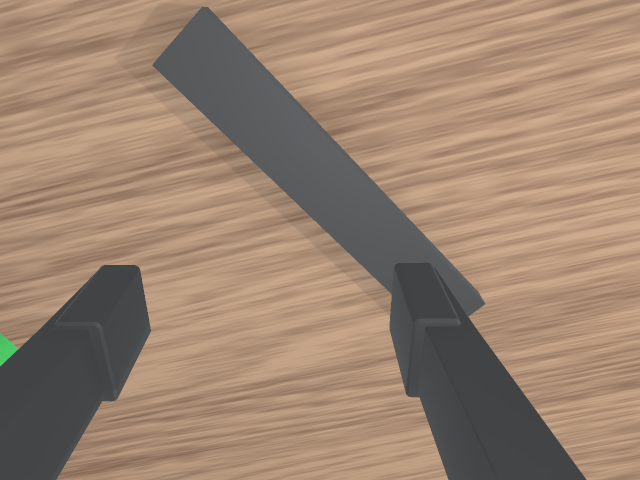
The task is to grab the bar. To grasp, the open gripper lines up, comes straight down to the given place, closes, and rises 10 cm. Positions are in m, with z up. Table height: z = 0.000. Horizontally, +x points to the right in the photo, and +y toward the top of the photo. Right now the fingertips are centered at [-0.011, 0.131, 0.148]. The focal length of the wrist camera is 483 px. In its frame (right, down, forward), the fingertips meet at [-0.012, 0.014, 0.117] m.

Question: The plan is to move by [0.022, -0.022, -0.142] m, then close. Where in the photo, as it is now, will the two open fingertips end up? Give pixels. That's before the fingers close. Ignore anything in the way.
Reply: [276, 189] and [388, 189]

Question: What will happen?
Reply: A finger hits the bar on the way in.
